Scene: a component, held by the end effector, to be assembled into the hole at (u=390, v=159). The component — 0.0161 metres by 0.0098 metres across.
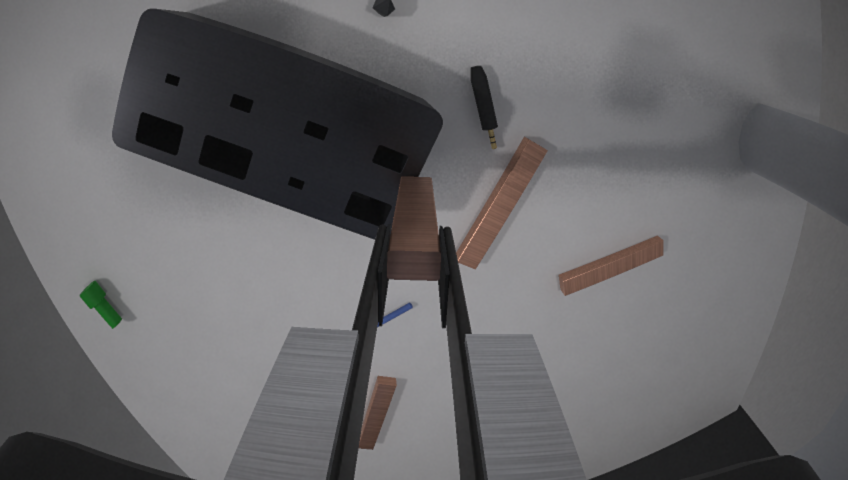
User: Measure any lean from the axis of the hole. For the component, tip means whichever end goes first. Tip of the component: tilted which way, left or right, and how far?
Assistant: 6° to the right
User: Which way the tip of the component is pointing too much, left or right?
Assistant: It points too much to the right.
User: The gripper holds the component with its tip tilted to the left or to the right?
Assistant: The tip is tilted to the right.
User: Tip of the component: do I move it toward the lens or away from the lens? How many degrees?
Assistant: Toward the lens, 7°
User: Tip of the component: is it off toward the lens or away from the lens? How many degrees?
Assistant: Away from the lens, 7°
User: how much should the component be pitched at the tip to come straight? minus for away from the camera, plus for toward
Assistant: +7°
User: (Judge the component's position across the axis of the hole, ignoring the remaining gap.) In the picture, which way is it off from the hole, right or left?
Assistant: right
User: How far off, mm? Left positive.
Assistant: -8.7 mm
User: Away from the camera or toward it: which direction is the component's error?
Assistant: Away from the camera.
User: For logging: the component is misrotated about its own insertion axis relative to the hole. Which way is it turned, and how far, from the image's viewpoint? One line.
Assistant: counterclockwise 23 degrees
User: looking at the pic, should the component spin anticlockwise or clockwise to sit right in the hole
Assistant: clockwise
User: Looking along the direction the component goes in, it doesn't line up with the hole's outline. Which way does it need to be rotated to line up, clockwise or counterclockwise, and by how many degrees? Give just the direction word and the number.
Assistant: clockwise 23
